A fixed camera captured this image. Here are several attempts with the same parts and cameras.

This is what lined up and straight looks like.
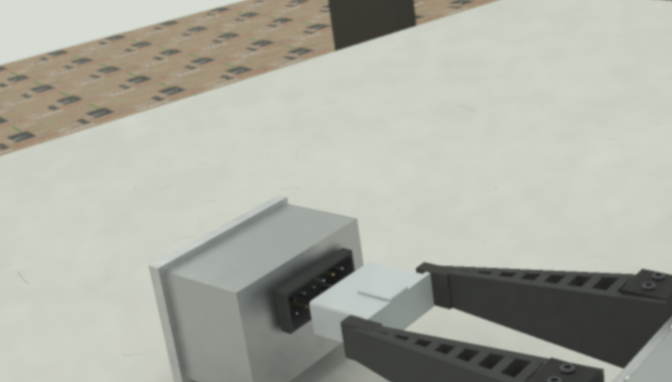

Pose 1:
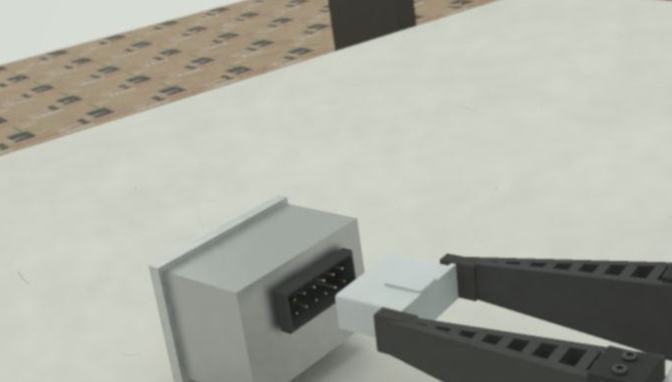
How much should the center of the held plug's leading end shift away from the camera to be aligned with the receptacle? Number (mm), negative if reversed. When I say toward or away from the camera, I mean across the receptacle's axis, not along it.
5
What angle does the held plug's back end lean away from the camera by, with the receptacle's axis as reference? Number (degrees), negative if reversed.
5
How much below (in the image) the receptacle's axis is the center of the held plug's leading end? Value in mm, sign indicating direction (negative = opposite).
-5
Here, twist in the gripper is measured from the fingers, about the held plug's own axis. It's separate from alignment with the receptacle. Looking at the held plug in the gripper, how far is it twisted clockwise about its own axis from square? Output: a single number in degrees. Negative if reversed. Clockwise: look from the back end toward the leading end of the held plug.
0
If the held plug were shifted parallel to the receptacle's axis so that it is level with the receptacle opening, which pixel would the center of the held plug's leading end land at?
(319,277)
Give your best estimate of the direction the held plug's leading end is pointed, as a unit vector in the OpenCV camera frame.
[-0.81, -0.12, 0.58]

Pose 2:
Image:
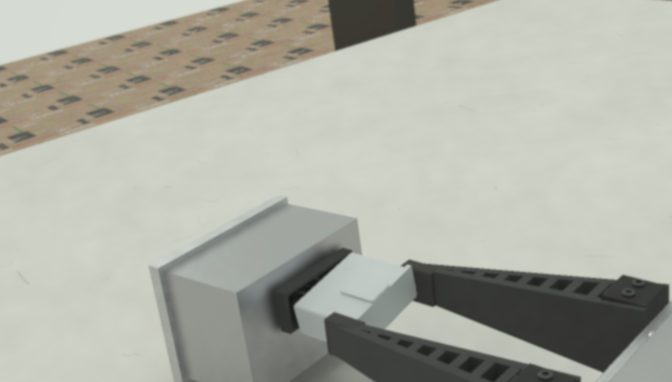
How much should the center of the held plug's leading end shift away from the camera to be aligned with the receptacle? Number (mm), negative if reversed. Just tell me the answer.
0
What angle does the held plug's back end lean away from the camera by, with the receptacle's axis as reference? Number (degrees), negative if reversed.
2
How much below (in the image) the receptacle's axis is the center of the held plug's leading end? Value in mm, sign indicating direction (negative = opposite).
0
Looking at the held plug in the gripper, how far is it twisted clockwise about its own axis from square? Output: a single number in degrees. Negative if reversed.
-9
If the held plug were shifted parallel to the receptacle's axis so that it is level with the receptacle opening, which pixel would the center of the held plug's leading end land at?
(322,290)
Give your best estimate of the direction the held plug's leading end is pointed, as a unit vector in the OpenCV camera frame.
[-0.77, -0.16, 0.62]

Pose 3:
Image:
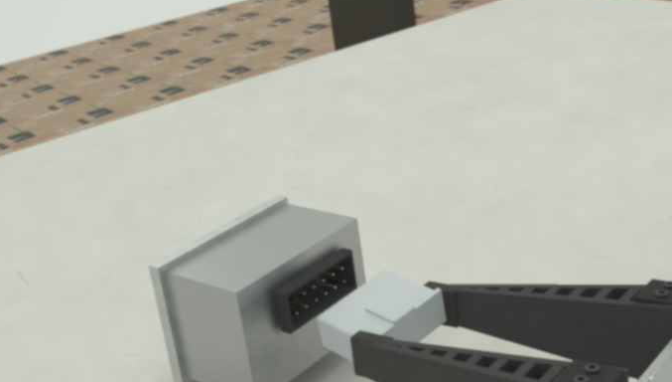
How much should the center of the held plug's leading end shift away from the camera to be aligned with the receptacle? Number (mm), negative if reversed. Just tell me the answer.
-2
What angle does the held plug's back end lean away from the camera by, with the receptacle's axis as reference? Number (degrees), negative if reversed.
-4
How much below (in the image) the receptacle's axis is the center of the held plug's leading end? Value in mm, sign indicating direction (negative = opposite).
3
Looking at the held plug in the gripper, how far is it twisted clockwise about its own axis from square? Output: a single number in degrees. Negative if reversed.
-11
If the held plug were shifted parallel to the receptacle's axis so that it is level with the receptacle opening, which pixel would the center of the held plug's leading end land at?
(324,298)
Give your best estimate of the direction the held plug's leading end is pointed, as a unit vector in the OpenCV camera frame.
[-0.67, -0.22, 0.71]

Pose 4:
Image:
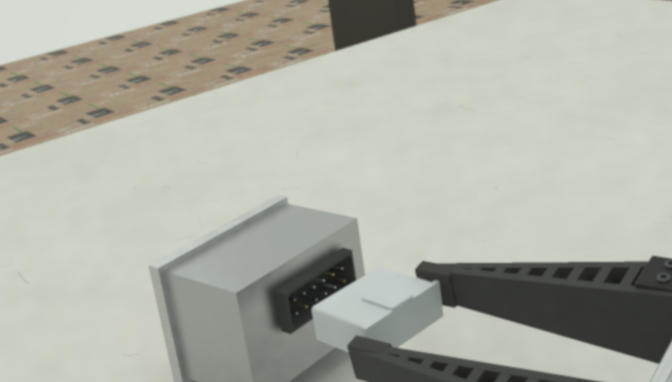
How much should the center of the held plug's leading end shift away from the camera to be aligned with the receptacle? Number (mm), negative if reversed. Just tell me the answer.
8
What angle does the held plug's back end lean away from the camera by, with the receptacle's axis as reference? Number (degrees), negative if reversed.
-4
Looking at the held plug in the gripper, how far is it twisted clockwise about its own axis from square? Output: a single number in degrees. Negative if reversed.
8
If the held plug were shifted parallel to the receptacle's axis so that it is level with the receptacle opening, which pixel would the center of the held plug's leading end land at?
(309,291)
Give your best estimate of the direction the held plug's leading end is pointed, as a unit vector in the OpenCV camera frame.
[-0.69, -0.15, 0.71]
